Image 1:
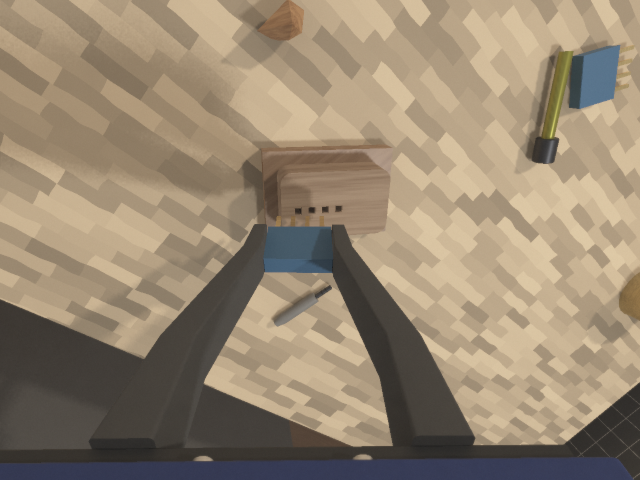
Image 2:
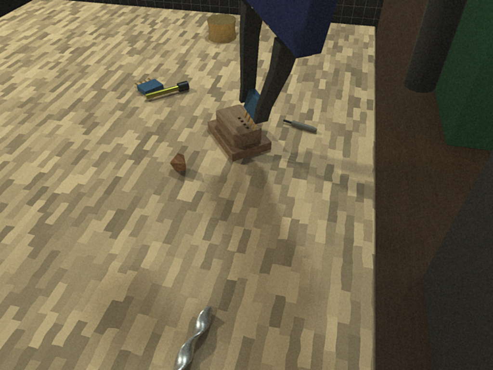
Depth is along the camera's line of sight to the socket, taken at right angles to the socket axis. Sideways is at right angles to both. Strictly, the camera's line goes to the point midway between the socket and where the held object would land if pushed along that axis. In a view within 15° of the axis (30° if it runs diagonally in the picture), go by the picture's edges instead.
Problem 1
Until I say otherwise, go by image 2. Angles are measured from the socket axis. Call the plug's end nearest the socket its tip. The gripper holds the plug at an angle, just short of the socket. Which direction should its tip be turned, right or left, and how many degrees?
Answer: Right, 17 degrees

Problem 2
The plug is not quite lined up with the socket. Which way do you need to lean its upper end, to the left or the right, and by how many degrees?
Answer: To the left, 17°

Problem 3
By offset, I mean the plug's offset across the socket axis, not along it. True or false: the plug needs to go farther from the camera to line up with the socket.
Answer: True

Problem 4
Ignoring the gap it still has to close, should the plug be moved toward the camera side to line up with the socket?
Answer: No

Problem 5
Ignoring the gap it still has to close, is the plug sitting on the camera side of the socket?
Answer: Yes

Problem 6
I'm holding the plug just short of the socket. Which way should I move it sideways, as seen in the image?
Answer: Left.

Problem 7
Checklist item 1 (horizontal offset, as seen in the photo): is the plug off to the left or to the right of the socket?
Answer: Right

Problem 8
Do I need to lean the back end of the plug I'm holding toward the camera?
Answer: No.

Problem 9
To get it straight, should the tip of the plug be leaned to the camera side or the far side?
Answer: Lean it 3° to the camera side.

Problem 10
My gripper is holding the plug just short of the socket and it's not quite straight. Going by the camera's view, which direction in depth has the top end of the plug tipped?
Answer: Toward the camera
